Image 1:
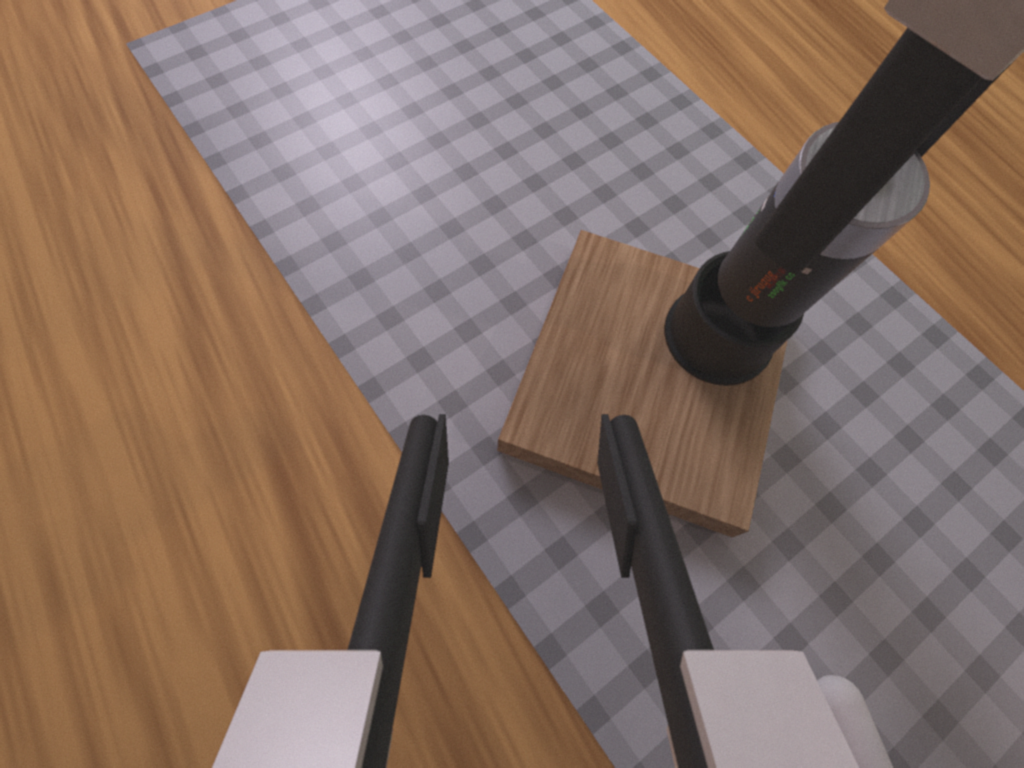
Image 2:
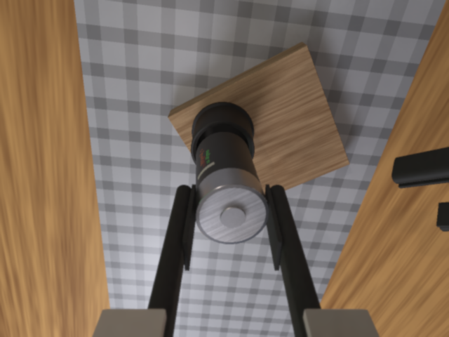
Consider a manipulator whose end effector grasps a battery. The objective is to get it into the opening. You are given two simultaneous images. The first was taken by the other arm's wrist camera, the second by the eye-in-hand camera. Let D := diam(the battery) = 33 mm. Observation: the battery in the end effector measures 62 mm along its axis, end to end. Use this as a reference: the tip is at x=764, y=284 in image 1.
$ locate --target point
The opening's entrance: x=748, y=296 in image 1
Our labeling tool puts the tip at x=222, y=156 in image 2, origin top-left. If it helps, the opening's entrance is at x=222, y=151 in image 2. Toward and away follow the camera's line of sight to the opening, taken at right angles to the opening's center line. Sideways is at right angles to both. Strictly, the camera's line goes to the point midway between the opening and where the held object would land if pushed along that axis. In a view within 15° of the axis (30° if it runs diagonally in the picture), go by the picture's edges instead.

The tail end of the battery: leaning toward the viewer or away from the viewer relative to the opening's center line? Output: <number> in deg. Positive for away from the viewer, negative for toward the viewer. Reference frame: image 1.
-5

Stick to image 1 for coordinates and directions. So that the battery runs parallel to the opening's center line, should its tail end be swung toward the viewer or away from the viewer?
Away
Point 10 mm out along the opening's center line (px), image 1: x=760, y=281
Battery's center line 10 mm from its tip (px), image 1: x=776, y=270
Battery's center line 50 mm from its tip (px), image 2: x=230, y=202
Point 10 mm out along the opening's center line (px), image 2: x=222, y=158
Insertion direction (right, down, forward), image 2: [0.00, -0.51, 0.86]
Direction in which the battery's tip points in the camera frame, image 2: [-0.08, -0.47, 0.88]
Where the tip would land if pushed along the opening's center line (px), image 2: x=222, y=149
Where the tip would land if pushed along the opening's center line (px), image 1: x=752, y=299
